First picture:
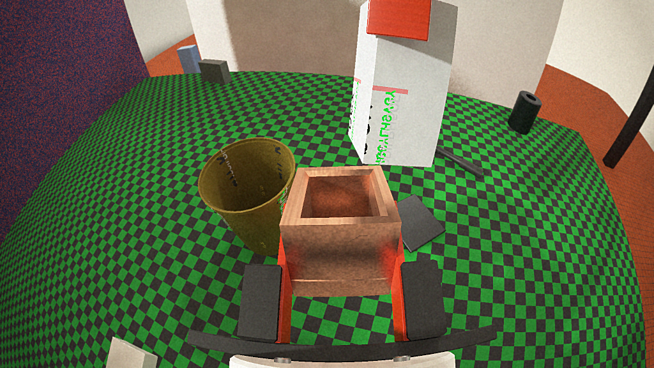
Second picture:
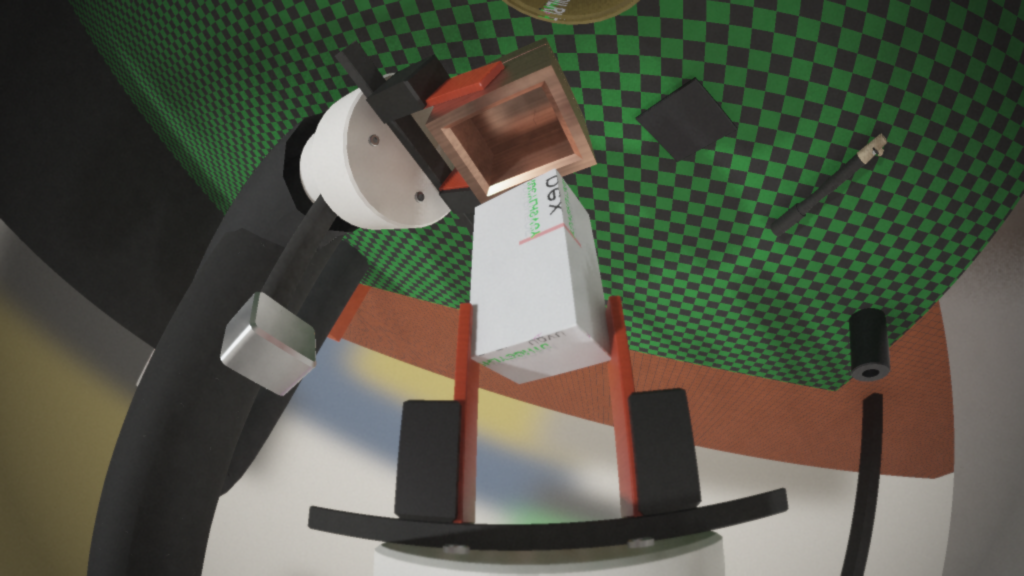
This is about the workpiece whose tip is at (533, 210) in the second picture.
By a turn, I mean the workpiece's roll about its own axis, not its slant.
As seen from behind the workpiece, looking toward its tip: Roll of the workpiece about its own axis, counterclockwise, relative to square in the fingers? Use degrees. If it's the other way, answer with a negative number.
+28.2
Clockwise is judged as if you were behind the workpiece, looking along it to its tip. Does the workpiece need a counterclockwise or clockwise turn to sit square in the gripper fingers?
clockwise
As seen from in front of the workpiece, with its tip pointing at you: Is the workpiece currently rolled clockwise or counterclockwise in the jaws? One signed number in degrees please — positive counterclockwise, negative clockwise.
-28.2
